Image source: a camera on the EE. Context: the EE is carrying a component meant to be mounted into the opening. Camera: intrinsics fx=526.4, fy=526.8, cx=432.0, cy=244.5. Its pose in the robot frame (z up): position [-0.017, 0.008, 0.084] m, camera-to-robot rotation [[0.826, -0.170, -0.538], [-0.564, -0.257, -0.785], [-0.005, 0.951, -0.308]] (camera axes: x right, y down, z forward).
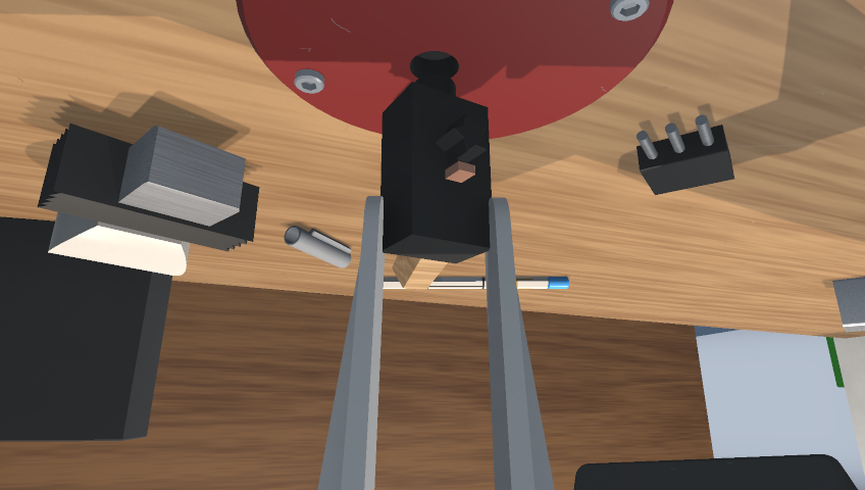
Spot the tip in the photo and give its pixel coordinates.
(434, 86)
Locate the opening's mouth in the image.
(434, 67)
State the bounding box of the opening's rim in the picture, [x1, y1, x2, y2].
[409, 51, 458, 81]
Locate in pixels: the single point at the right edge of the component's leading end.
(454, 85)
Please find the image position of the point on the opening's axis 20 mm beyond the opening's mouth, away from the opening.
(433, 155)
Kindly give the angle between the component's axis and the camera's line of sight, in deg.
57
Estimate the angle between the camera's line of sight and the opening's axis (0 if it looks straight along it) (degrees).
53
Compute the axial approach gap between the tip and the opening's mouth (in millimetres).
3.0
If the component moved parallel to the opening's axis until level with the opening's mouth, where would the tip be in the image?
(434, 73)
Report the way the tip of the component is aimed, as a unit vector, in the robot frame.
[0.00, 0.03, -1.00]
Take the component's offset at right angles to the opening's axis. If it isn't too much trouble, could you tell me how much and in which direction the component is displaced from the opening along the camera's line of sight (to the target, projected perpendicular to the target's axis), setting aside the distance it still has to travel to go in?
2.1 mm away from the camera
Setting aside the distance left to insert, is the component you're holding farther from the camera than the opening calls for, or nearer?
Farther
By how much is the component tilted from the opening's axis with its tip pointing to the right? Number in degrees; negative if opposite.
-1
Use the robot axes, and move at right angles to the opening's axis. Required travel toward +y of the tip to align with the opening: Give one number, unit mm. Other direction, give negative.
1.7
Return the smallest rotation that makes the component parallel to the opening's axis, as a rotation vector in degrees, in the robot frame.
[-1, 0, 0]
